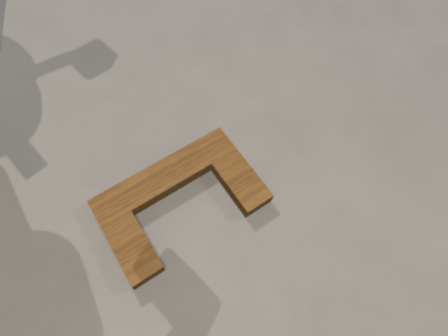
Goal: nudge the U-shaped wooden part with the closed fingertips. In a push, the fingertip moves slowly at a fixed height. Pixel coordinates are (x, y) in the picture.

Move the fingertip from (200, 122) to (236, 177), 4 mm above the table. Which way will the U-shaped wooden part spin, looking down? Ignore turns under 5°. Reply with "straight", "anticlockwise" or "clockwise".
clockwise
